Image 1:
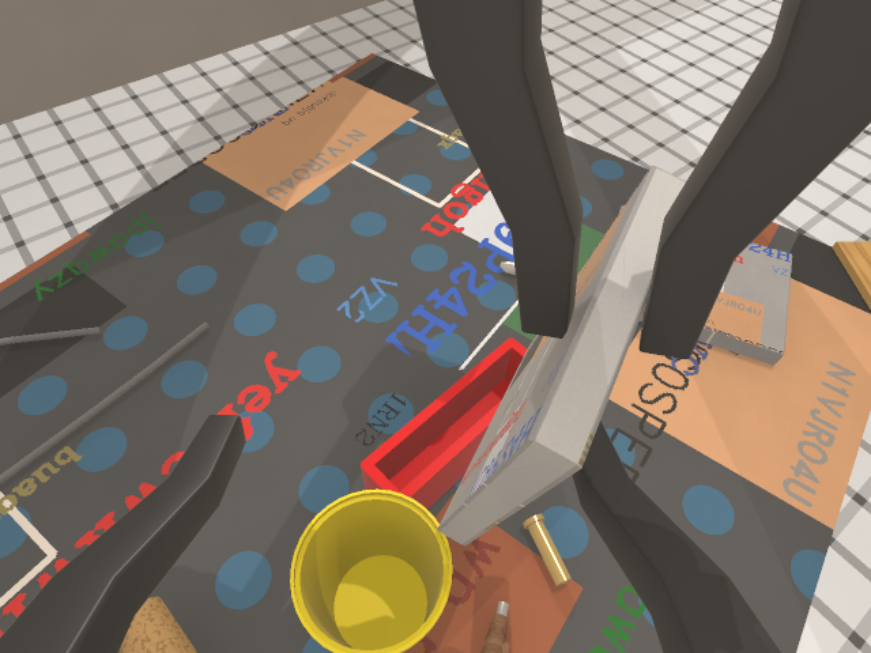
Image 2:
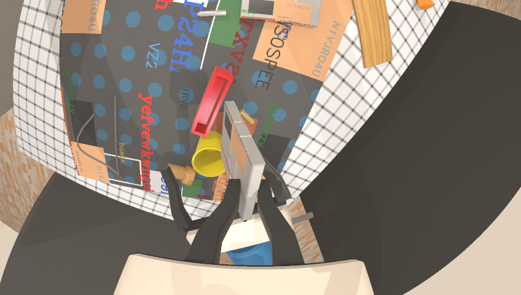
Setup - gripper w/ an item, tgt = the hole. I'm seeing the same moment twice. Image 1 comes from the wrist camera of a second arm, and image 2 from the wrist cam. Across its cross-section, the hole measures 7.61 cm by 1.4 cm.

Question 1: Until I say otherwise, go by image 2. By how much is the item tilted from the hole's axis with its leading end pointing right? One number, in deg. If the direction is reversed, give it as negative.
-11
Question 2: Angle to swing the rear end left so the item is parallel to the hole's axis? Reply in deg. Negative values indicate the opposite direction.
11
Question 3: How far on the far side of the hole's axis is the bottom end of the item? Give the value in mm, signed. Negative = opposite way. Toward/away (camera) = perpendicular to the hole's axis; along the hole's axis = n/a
15.8
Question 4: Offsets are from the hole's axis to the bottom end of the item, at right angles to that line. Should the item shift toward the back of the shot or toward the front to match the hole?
Toward the front
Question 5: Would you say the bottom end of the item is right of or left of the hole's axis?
right
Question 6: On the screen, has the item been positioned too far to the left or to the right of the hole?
It has been positioned too far to the right.
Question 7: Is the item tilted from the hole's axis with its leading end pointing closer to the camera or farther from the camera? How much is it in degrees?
5 deg closer
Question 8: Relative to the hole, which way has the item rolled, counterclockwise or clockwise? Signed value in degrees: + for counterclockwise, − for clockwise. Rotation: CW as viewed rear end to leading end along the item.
19
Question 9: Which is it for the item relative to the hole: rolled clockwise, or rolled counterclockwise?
counterclockwise
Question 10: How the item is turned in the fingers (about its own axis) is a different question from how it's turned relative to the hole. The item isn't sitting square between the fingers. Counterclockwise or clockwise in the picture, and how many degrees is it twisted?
Clockwise, 10°
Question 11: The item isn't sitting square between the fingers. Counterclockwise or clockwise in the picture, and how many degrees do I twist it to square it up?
Counterclockwise, 10°
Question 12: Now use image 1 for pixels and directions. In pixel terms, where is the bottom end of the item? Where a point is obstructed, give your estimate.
[499, 437]
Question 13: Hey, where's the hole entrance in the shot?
[460, 413]
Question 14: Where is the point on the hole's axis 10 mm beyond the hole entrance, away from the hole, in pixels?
[462, 400]
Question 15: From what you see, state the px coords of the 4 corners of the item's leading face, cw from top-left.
[528, 349], [549, 360], [463, 544], [439, 530]
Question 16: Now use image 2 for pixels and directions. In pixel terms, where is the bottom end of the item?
[226, 129]
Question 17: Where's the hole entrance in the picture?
[210, 106]
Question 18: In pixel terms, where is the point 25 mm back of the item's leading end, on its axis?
[231, 143]
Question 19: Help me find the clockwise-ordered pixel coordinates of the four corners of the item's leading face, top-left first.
[225, 101], [233, 100], [227, 153], [221, 154]
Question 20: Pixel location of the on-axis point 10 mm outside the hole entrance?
[209, 110]
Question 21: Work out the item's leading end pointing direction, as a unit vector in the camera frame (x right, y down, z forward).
[-0.33, -0.63, 0.70]
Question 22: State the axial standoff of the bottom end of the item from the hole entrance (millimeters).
25.5
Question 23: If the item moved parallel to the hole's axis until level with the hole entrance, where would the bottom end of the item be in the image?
[225, 119]
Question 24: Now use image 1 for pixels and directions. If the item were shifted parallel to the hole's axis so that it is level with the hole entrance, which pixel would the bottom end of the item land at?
[491, 468]
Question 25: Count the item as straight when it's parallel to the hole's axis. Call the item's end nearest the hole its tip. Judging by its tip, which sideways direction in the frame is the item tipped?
Left
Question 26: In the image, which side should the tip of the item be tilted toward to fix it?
Right
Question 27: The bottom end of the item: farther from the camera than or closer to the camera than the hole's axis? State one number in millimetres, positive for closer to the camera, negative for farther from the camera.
20.0
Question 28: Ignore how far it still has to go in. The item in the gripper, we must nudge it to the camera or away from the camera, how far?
Away from the camera, 20.0 mm.
